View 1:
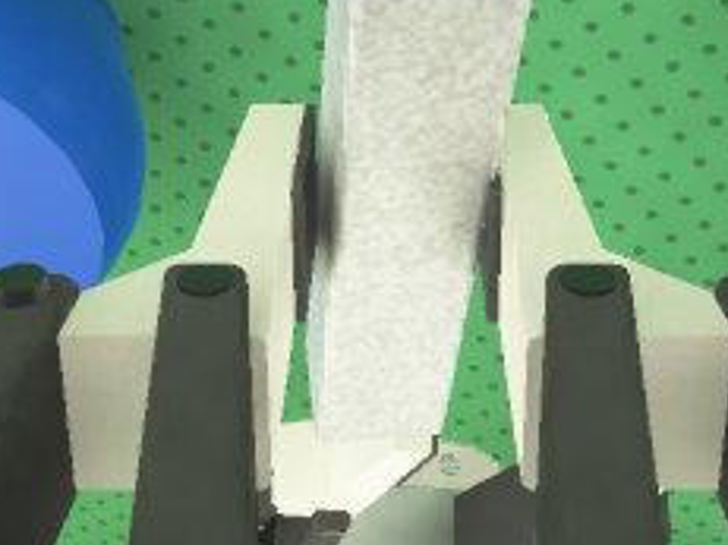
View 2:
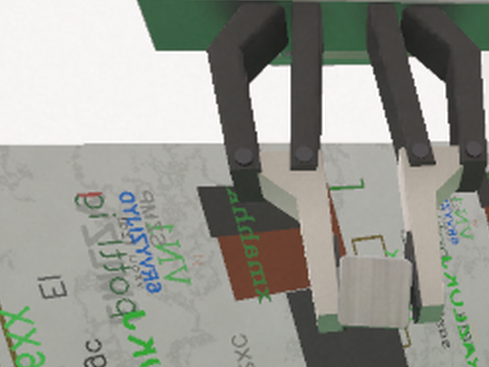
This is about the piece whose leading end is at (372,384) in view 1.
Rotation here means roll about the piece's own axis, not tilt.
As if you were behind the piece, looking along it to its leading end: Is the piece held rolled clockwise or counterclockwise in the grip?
Counterclockwise
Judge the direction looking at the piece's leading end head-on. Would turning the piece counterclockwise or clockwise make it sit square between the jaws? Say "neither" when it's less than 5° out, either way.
Counterclockwise
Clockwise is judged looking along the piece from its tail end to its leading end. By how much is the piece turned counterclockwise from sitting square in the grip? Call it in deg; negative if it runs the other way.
8
